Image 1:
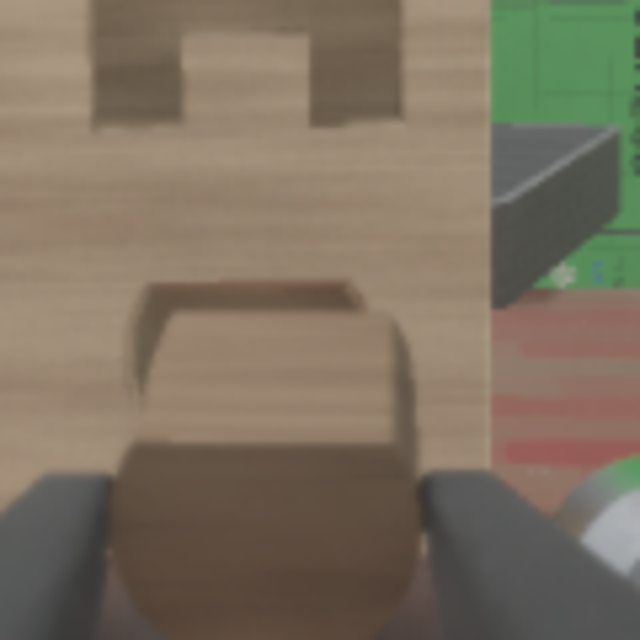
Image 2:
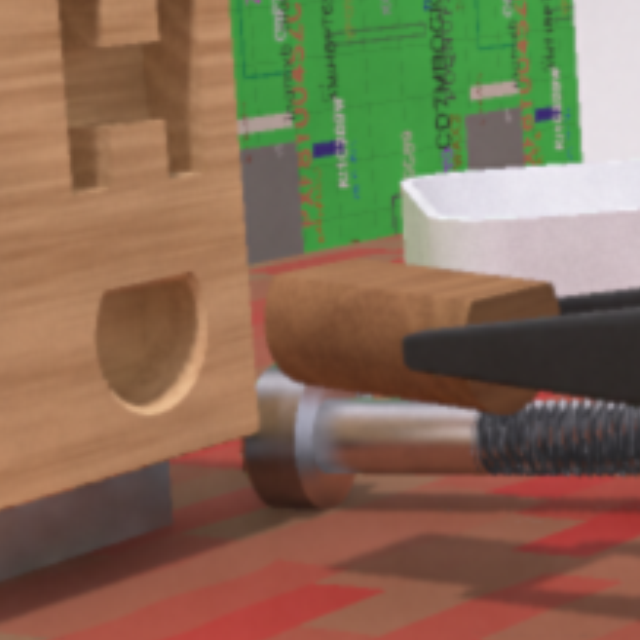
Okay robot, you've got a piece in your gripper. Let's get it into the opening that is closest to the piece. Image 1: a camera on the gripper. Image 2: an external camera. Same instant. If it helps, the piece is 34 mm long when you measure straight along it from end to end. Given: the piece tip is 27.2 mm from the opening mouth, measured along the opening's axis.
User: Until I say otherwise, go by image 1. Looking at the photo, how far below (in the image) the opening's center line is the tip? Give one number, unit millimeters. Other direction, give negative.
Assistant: -4
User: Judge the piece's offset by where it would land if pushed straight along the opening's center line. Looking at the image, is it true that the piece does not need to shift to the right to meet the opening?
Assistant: Yes
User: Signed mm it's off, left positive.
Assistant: -3 mm
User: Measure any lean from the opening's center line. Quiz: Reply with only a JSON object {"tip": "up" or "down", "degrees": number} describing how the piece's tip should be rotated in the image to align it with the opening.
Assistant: {"tip": "down", "degrees": 4}
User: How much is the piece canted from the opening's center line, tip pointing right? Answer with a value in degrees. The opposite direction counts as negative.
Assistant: 3
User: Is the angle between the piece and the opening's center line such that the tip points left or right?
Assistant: Right
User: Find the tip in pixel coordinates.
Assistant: [282, 385]
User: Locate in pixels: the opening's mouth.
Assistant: [249, 358]
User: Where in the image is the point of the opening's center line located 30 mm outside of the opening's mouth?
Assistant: [250, 435]
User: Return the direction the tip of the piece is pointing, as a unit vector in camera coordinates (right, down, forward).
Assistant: [0.13, -0.23, 0.96]
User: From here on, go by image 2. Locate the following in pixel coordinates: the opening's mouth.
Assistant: [153, 331]
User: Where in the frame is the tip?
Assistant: [316, 309]
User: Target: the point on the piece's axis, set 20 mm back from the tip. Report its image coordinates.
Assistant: [429, 324]
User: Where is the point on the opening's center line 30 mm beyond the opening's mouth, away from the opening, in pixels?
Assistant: [322, 337]
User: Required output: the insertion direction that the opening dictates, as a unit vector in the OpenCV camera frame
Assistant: [-0.89, 0.00, 0.46]
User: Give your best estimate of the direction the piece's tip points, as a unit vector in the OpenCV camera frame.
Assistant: [-0.86, -0.08, 0.50]
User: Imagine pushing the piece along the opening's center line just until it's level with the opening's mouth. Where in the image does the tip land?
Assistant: [164, 304]
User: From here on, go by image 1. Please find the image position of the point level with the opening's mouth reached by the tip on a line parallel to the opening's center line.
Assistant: [278, 321]
